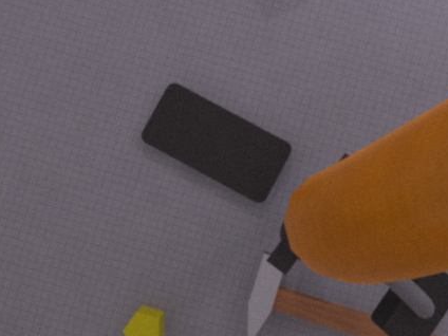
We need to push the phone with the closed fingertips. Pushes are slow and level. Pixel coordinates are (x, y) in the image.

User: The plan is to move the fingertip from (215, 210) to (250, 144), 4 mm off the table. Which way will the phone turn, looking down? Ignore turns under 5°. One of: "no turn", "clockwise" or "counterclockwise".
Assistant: counterclockwise
